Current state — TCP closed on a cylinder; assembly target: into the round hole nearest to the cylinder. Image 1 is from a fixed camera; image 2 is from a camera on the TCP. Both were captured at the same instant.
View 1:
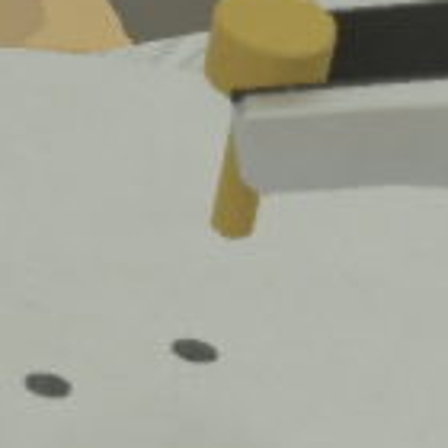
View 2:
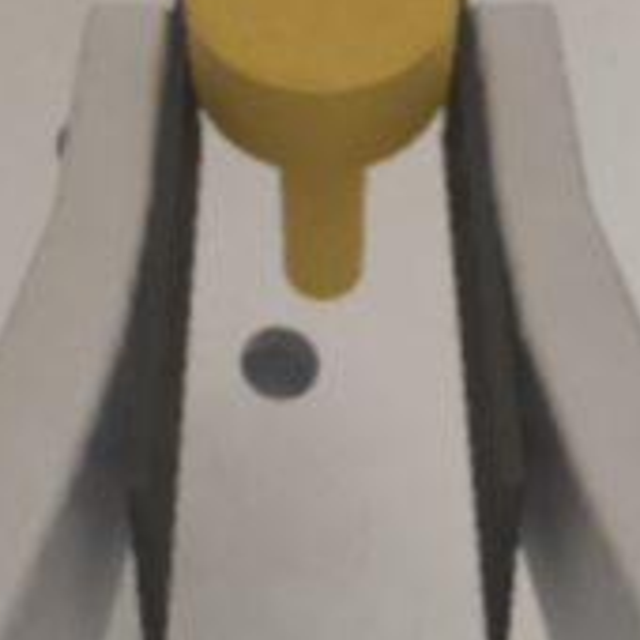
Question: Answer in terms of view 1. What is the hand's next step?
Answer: Swing the cylinder's tail end 9° away from the camera, pivoting on its tip. Shift the cylinder 1.3 mm left and 0.7 mm towards the camera. Then guide it straight in.
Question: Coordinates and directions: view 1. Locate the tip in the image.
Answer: (230, 230)
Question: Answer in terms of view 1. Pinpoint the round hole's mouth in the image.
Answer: (194, 350)
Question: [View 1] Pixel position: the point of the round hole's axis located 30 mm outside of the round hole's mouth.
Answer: (237, 143)
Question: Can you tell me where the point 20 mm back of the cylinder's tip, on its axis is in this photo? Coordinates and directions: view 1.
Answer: (257, 101)
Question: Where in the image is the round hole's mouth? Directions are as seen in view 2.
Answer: (279, 363)
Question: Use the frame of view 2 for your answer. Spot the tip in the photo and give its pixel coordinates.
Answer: (323, 270)
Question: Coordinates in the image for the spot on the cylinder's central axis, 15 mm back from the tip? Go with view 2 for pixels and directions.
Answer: (322, 150)
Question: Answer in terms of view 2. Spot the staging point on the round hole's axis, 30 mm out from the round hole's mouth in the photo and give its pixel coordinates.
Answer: (343, 156)
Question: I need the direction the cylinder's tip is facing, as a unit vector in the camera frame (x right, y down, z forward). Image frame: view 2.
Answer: [-0.01, 0.60, 0.80]
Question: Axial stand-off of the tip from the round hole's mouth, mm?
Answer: 17.6 mm
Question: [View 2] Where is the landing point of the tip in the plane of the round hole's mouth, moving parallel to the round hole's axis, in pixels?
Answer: (287, 380)
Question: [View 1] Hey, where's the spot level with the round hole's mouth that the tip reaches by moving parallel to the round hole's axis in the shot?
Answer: (205, 350)
